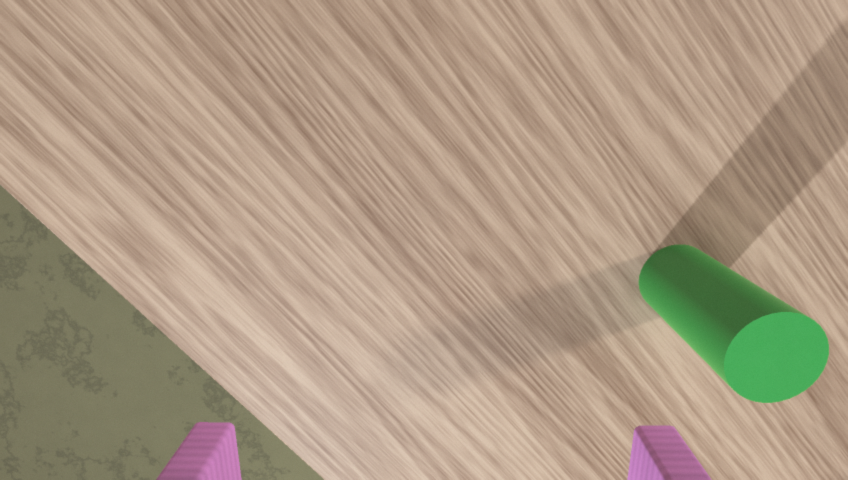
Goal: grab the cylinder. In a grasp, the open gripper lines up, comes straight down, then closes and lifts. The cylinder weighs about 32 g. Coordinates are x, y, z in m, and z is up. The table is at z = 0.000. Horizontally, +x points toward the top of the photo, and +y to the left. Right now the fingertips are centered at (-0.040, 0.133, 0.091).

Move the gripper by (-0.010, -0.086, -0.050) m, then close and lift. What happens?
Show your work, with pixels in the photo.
Open fingertips: (568, 381) and (841, 383)
Their height above the table: 0.041 m
Way in: clear.
The fingers overlap it by 0.019 m from their tips.
They meet a corner or a slope.
That's too steep for friction to hold.
Answer: It slips out as the fingers close.

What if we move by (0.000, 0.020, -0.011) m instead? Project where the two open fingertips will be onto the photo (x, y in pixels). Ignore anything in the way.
(176, 430) and (529, 433)

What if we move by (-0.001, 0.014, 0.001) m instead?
(177, 467) and (565, 471)
